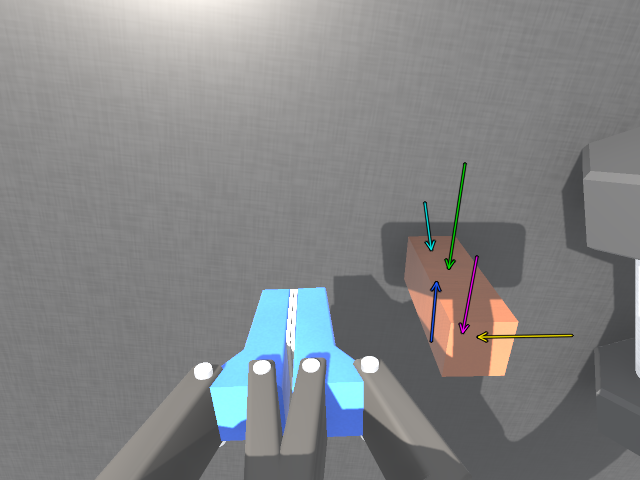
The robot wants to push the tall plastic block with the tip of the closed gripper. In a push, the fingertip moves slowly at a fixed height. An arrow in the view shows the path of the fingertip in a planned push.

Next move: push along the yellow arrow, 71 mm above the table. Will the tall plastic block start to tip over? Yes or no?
Yes

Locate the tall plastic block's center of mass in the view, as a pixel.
[449, 295]
